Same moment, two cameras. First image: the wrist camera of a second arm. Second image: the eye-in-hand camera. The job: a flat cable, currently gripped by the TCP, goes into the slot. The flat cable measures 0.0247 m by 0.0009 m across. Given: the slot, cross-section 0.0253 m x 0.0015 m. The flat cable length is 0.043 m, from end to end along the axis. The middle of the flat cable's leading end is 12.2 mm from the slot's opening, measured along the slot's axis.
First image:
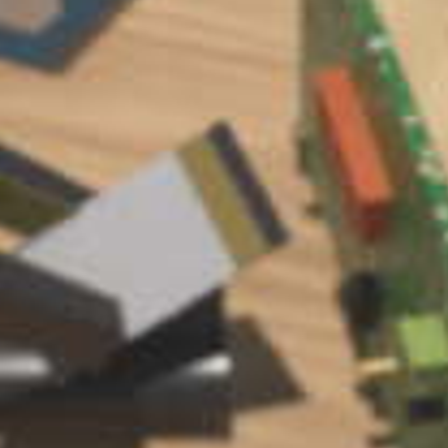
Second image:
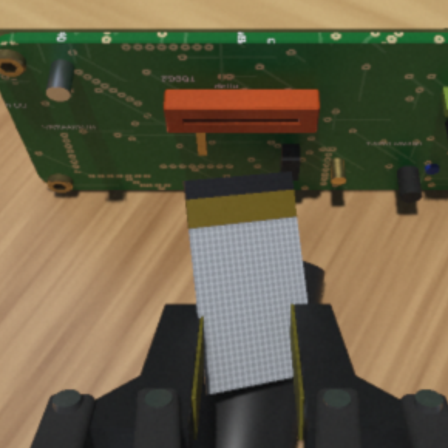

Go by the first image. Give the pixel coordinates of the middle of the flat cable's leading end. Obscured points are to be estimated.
(258, 177)
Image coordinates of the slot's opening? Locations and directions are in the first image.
(335, 156)
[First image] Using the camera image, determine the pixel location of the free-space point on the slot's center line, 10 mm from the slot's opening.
(272, 163)
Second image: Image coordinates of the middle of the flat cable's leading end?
(238, 176)
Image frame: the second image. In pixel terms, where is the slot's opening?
(241, 121)
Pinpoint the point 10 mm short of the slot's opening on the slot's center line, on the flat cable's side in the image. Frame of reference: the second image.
(241, 160)
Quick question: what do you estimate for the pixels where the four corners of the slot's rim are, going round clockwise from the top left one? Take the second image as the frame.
(183, 119), (299, 119), (299, 123), (184, 123)
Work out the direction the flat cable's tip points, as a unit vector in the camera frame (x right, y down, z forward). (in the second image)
[-0.12, -0.99, 0.11]
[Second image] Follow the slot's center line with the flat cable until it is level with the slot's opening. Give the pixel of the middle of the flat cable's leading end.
(239, 129)
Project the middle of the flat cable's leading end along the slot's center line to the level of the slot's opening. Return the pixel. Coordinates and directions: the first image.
(334, 168)
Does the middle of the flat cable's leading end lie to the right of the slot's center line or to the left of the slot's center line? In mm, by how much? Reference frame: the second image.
1 mm left
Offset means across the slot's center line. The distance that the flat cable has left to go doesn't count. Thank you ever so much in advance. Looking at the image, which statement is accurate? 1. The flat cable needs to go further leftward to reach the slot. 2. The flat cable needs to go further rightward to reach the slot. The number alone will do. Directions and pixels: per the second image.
2
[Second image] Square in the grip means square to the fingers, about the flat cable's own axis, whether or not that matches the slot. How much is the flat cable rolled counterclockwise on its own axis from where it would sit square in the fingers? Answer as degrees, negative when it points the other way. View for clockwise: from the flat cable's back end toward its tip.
-21.9
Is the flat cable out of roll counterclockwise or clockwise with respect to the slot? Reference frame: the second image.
Clockwise
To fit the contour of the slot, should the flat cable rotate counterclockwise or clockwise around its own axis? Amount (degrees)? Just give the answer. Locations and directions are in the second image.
20.3 degrees counterclockwise
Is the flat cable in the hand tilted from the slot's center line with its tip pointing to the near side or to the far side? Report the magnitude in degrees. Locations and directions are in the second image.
26.3 degrees to the near side
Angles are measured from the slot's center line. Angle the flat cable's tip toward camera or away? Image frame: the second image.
away
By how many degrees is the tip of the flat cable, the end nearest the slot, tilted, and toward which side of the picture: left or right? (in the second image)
6.9° to the left
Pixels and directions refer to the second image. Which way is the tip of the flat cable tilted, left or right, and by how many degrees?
Left, 6.9 degrees
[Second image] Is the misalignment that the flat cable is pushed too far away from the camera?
Yes
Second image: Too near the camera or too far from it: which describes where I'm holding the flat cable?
Too far from it.
